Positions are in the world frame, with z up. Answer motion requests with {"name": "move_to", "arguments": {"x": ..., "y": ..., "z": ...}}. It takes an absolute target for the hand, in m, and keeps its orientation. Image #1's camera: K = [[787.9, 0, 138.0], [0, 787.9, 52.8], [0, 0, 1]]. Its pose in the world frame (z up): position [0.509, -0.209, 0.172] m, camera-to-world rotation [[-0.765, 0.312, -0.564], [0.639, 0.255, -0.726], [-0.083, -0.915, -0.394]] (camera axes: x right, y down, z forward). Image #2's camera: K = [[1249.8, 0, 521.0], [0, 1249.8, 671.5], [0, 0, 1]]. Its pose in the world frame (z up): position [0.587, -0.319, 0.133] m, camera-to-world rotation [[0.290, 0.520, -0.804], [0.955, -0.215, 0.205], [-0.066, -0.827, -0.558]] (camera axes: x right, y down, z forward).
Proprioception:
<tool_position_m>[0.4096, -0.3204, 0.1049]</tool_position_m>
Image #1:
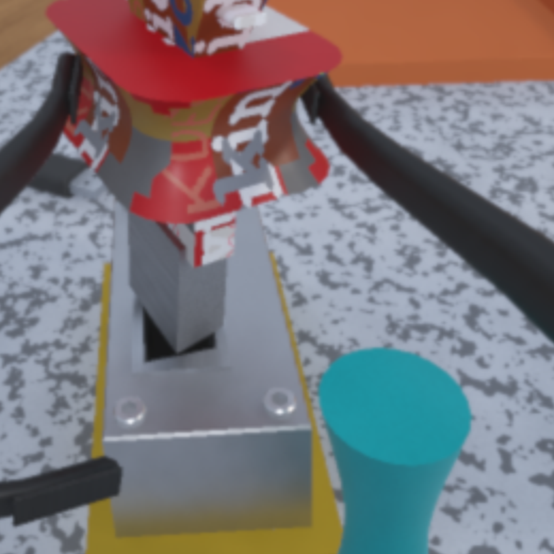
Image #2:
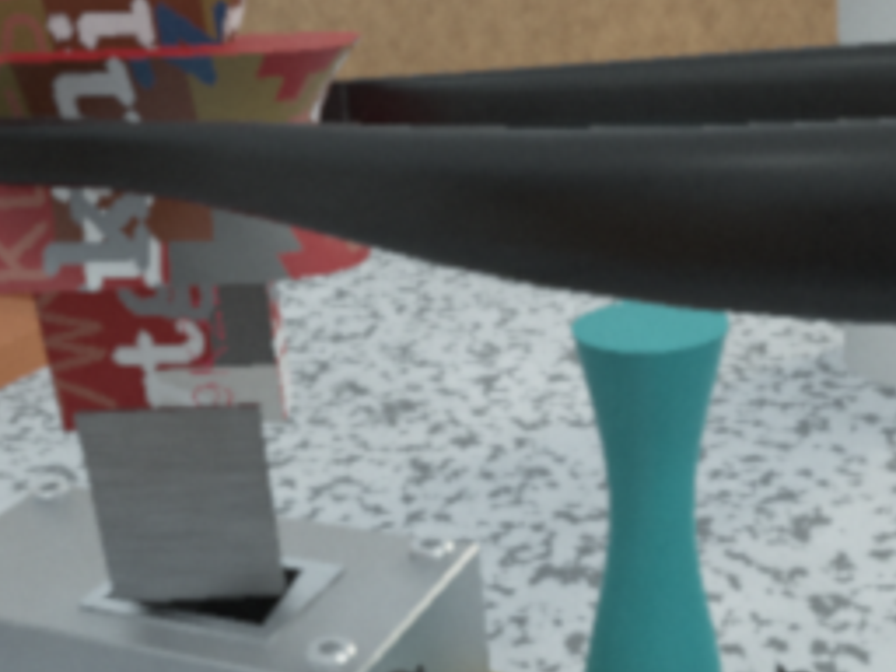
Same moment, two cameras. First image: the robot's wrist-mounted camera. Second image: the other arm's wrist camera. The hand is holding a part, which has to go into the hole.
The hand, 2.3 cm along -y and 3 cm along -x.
{"name": "move_to", "arguments": {"x": 0.3796, "y": -0.3434, "z": 0.1049}}
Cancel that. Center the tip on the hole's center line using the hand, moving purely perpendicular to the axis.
{"name": "move_to", "arguments": {"x": 0.4098, "y": -0.3200, "z": 0.1049}}
